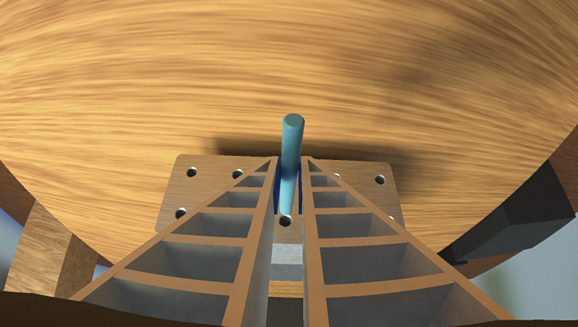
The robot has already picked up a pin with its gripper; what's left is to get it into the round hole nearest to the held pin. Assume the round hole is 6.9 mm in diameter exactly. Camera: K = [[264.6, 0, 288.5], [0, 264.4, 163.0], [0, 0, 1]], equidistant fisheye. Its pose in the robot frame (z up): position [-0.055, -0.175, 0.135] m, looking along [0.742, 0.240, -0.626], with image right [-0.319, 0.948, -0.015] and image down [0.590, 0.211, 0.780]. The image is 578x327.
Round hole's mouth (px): (285, 220)
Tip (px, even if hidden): (286, 210)
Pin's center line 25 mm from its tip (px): (287, 189)
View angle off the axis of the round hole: 26°
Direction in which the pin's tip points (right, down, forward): [-0.04, 0.52, 0.85]
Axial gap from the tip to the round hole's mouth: 13.0 mm
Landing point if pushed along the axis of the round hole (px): (285, 220)
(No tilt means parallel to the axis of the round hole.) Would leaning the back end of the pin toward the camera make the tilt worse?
Yes
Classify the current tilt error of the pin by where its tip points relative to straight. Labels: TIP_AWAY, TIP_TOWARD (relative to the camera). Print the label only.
TIP_AWAY
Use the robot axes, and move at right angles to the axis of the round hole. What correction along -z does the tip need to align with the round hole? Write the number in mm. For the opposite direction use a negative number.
0.1
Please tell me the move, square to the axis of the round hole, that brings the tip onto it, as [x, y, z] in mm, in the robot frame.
[0.0, 0.1, -0.1]
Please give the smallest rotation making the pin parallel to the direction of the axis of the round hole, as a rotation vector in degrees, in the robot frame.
[2, -7, 0]
